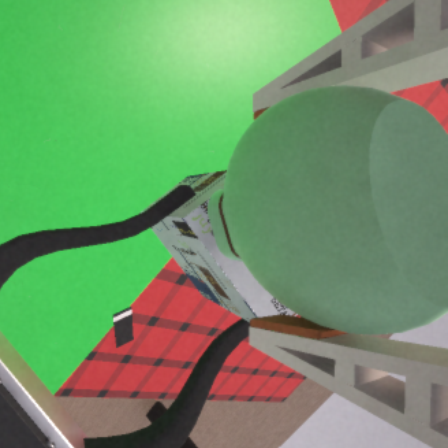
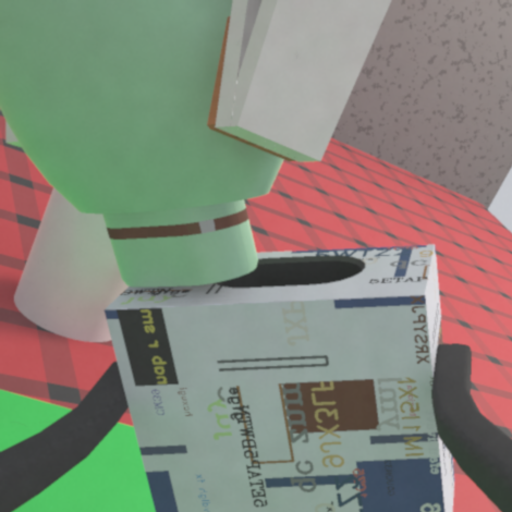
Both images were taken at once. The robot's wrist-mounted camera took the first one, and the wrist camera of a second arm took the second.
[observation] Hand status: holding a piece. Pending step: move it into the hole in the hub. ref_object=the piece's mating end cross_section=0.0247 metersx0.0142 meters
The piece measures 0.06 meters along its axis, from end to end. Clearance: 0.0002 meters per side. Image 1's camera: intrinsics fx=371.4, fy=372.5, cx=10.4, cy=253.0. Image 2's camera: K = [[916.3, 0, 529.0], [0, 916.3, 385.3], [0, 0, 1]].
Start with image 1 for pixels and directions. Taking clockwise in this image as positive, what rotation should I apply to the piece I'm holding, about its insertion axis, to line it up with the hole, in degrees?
-22.0°
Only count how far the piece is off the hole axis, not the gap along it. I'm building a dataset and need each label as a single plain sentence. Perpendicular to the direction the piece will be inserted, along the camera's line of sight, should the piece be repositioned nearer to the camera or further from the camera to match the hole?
It should be repositioned further from the camera.
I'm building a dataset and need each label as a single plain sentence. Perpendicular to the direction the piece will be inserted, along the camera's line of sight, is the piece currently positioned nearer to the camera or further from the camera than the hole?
It is positioned nearer to the camera.
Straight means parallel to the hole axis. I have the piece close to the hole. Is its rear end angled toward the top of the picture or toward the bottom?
Top
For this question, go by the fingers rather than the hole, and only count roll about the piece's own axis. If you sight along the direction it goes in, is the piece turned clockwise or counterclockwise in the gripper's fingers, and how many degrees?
Counterclockwise, 16.4 degrees
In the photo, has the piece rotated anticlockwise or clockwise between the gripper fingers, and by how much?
It has rotated 16.4° anticlockwise between the fingers.
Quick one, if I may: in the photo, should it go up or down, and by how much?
Down, 7 mm
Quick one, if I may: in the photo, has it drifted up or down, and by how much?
Up, 7 mm
